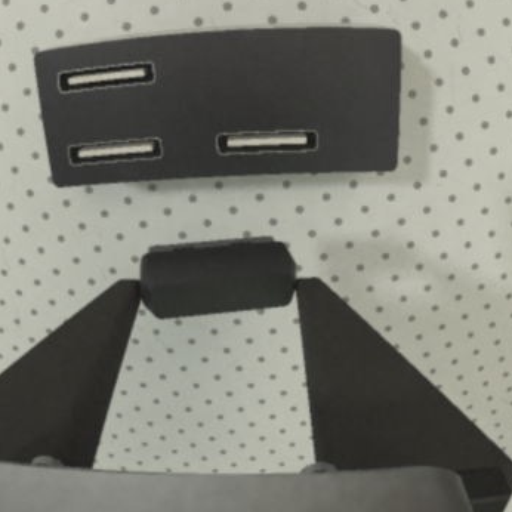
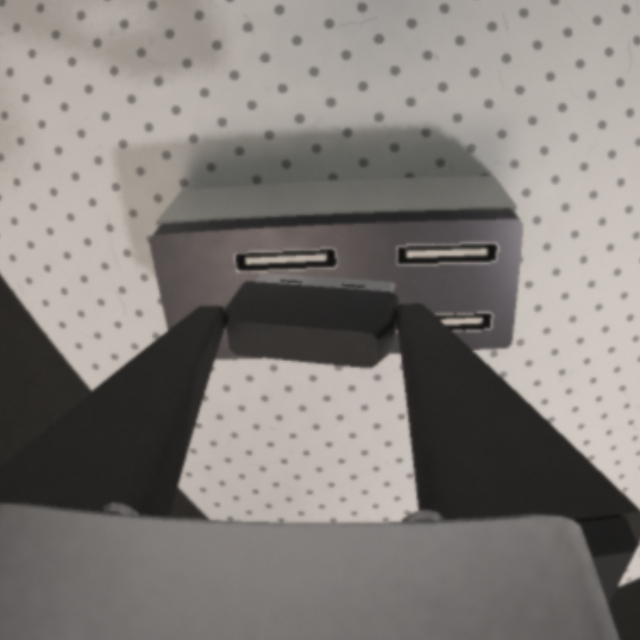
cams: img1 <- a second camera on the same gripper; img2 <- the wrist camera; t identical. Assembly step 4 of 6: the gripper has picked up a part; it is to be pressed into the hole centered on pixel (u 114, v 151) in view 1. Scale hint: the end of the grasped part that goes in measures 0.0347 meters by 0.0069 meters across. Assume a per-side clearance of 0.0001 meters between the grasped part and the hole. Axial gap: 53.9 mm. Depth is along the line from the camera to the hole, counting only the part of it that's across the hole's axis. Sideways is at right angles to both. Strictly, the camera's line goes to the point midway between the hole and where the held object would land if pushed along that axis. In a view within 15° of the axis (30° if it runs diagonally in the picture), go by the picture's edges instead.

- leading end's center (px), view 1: (211, 251)
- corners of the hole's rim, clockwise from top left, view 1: (68, 146), (159, 138), (161, 157), (71, 164)
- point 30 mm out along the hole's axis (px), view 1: (91, 177)
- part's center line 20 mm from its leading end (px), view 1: (220, 286)
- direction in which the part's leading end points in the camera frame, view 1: [-0.19, -0.46, 0.87]
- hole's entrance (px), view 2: (447, 254)
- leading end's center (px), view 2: (325, 289)
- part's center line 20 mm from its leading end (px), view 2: (305, 332)
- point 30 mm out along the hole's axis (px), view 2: (462, 295)
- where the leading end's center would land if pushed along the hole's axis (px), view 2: (331, 213)
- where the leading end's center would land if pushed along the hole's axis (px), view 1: (222, 187)
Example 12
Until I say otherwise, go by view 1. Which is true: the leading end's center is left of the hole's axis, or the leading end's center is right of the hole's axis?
right
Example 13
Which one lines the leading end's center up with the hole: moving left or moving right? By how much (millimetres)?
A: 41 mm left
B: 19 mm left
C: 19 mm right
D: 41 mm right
A
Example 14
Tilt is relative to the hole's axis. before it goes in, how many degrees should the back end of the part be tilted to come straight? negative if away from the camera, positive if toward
-6°
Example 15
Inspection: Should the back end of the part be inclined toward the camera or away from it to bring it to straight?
The back end should be inclined 6° away from the camera.
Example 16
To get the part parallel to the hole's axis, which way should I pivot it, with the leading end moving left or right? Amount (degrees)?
right, 9 degrees
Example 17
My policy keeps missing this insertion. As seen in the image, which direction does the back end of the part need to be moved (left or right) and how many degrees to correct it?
Left, 9 degrees
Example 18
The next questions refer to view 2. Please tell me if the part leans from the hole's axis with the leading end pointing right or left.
right
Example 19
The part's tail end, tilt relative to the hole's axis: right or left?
left
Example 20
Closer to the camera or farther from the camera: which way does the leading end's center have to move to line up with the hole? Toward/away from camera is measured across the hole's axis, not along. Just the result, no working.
farther
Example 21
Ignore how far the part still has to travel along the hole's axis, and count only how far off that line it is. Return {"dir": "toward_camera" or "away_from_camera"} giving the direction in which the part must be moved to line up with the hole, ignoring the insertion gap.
{"dir": "away_from_camera"}
